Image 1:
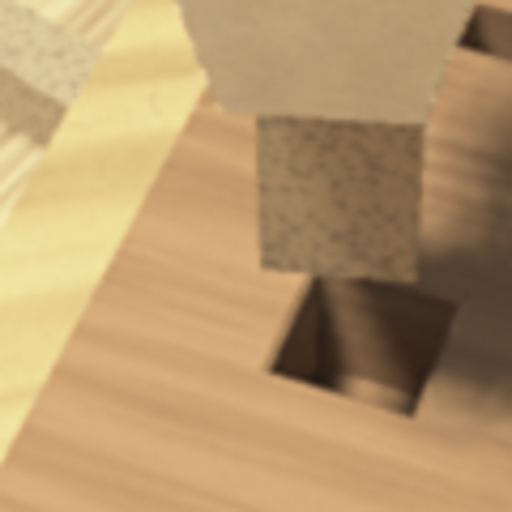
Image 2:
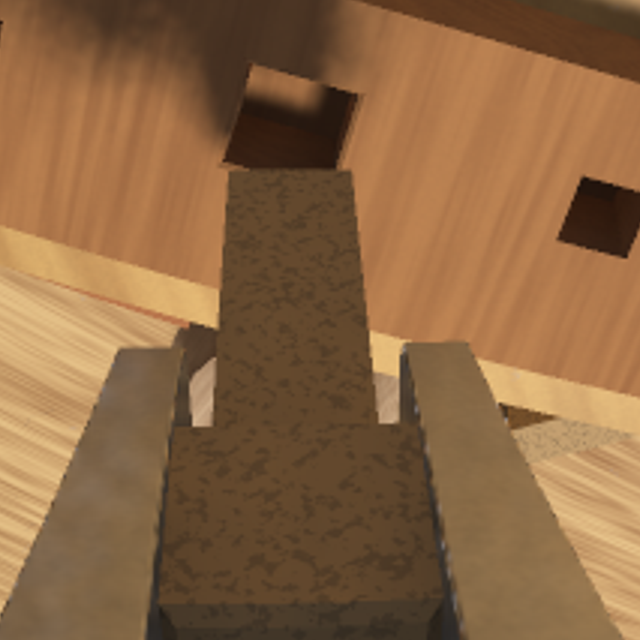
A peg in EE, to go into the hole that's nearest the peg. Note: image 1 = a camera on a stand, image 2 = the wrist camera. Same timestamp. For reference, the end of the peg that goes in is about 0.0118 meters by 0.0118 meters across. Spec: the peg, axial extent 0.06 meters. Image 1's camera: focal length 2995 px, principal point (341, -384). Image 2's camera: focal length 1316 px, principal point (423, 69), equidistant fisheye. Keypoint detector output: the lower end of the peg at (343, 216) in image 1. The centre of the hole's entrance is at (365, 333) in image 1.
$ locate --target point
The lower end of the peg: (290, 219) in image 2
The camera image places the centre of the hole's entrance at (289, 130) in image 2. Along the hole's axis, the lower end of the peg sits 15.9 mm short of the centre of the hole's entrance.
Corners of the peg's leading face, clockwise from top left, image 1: (282, 157), (415, 165), (406, 278), (270, 268)
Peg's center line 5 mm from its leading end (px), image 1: (343, 178)
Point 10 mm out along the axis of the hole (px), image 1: (370, 251)
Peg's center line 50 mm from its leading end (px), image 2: (300, 592)
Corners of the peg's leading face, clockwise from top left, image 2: (236, 173), (344, 172), (343, 263), (239, 265)
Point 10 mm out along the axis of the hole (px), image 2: (278, 171)
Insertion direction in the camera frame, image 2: [0.01, -0.38, 0.93]
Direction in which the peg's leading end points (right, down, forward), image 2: [-0.10, -0.40, 0.91]
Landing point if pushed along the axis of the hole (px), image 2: (305, 149)
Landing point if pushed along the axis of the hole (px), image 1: (336, 349)

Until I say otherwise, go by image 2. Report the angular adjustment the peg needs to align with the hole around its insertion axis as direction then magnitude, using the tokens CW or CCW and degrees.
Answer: CW 15

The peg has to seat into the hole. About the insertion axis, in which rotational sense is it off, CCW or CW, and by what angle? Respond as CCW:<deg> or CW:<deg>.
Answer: CCW:15

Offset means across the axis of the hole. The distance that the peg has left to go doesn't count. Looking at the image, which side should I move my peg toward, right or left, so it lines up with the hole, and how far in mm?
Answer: Left, 2.3 mm

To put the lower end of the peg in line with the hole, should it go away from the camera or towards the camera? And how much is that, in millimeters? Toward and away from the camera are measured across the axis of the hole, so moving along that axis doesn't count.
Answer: Towards, 1.8 mm

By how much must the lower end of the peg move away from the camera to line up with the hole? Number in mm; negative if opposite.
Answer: -1.8
